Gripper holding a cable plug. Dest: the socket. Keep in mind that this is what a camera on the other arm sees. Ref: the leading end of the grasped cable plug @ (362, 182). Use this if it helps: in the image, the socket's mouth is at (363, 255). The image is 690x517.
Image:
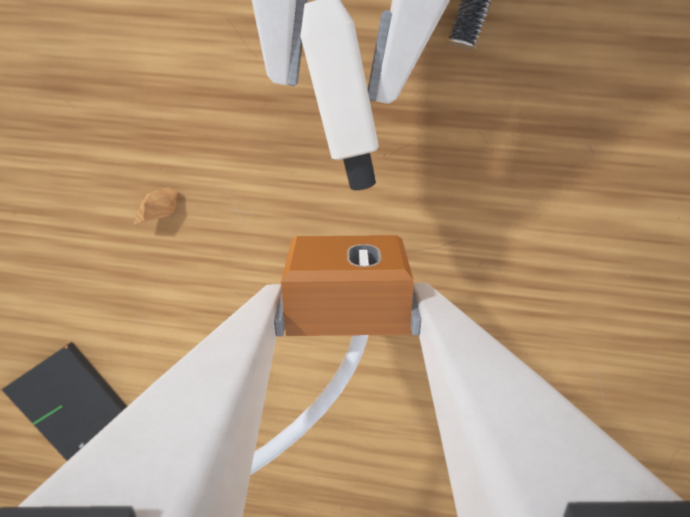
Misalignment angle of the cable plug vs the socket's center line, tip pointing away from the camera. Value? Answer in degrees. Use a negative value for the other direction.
1
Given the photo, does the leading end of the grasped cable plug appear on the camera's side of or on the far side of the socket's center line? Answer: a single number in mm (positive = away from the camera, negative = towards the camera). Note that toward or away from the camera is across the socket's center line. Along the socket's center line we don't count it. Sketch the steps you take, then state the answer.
Tip at (362, 182), socket at (363, 255)
Gap along the axis ≈ 17.8 mm
Pushed straight in, it lands at (362, 240)
Its miss has a component of 14.6 px away from the camera
Scale that way ≈ 1.52 px/mm
Offset = 14.6 / 1.52 = 9.6 mm
Final answer: 9.6
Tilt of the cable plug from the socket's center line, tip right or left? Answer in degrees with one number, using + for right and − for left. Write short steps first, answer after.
Tip at (362, 182)
30 mm back along its center line: (337, 69)
If it were straight, that would be at (363, 66)
The difference has a component of 26.4 px left
At about 4.03 px/mm, that's 26.4 / 4.03 = 6.6 mm
Its back end leans asin(6.6 / 30) = 13° that way, so its tip points right
Final answer: 13
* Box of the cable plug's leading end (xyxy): [349, 175, 376, 190]
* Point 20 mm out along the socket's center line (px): (364, 186)
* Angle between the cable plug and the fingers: 23°
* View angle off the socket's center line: 63°
